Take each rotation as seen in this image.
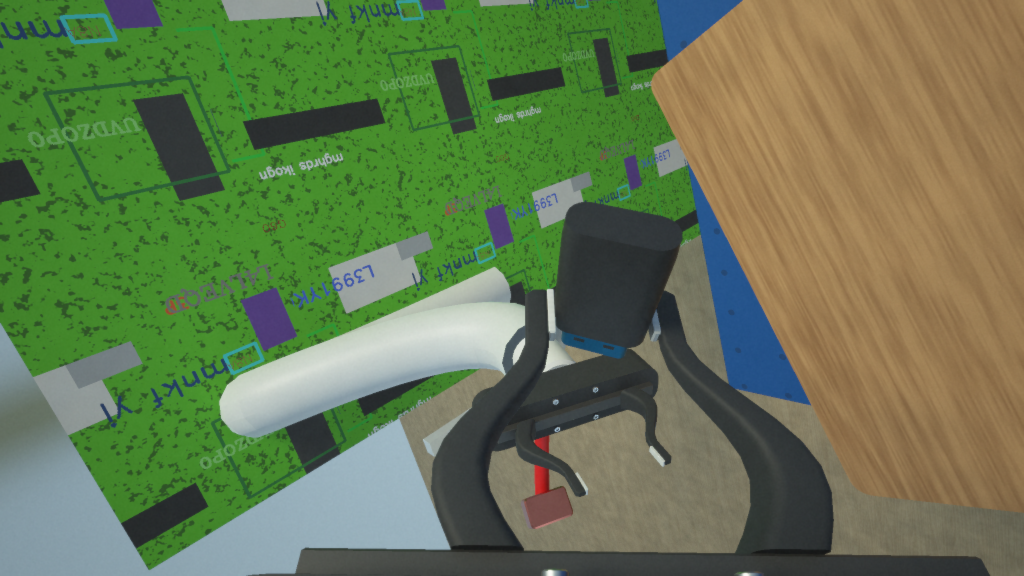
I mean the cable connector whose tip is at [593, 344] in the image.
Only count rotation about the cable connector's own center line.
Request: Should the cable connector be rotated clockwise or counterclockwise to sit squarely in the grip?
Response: Counterclockwise
